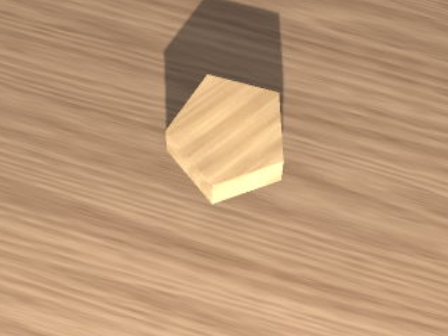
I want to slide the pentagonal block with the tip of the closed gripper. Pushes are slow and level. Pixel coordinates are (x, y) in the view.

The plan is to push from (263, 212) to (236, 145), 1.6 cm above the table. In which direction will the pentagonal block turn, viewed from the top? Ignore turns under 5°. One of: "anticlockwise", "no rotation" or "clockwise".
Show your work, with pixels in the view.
In the view, it goes mostly up.
The center of mass is at (229, 138). Projected to the push's height, it's at (229, 132).
The push's line passes through the center of mass.
Pushing up, through the center of mass, slides it with almost no turn.
Answer: no rotation
